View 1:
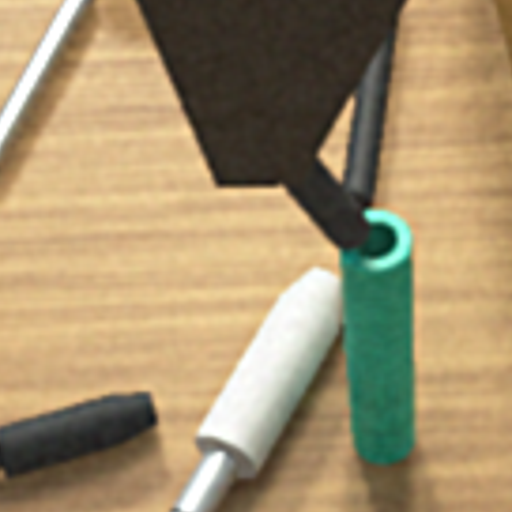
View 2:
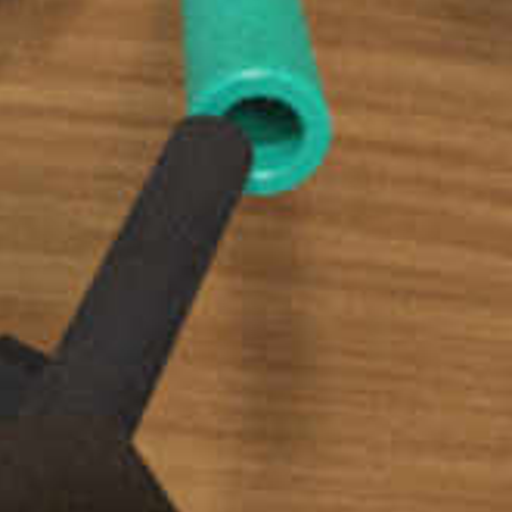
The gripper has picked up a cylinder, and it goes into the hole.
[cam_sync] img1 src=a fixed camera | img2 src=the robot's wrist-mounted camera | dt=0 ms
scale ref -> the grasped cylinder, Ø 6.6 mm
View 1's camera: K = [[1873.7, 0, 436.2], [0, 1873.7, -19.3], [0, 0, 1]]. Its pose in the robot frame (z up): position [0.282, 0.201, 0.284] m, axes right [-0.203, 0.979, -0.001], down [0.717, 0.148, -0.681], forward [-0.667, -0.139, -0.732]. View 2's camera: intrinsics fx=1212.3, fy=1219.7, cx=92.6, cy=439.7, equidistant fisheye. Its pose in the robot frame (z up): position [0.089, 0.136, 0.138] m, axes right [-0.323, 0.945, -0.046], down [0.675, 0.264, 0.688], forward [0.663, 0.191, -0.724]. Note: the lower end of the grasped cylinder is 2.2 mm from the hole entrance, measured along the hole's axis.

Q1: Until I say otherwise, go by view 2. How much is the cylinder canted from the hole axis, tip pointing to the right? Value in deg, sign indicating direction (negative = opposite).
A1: +19

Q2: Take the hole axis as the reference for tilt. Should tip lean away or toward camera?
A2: away

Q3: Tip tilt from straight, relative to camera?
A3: 6° toward the camera.

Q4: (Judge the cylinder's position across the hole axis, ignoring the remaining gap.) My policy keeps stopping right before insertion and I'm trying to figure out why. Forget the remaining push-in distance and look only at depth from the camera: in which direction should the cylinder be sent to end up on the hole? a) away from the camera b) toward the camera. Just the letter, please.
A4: a

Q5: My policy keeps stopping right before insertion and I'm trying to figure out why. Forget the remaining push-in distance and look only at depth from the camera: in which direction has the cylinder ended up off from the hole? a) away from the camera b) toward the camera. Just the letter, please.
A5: b

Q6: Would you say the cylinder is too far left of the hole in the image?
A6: Yes

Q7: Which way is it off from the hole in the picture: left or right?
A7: Left

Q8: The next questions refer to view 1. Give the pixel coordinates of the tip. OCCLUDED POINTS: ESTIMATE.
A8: [350, 231]

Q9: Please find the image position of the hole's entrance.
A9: [375, 239]

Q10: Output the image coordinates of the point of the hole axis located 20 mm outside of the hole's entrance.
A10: [371, 156]

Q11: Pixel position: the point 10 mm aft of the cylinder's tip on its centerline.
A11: [327, 203]

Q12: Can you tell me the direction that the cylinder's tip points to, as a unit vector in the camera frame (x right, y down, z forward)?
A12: [0.29, 0.50, 0.81]

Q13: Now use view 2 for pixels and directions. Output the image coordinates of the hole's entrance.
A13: [259, 136]

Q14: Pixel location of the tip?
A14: [214, 145]

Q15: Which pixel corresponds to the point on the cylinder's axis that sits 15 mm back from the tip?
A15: [148, 280]

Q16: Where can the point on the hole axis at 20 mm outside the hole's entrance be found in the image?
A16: [280, 295]

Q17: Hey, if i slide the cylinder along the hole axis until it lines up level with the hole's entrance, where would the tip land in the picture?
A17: [213, 131]

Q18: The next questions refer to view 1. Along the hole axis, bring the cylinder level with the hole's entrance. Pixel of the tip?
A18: [351, 240]

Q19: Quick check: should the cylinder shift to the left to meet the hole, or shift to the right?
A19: It should shift to the right.
